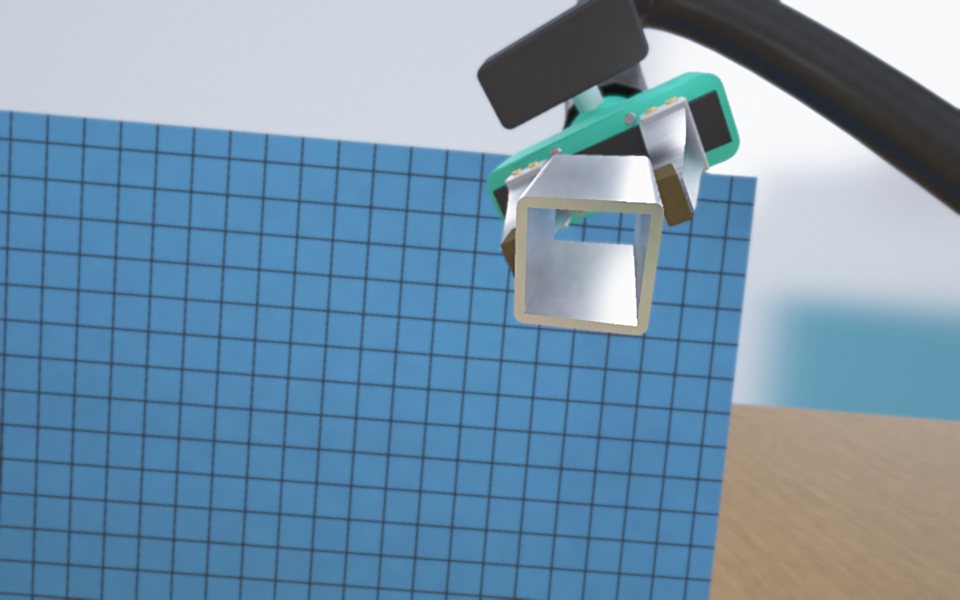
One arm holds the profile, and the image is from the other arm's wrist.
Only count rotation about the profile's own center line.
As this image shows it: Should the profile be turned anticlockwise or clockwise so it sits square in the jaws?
Anticlockwise

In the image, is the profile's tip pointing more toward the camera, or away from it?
Toward

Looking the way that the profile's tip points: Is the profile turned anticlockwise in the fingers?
Yes

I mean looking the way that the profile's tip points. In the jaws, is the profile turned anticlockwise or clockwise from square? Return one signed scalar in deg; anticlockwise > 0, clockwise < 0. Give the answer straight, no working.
+26
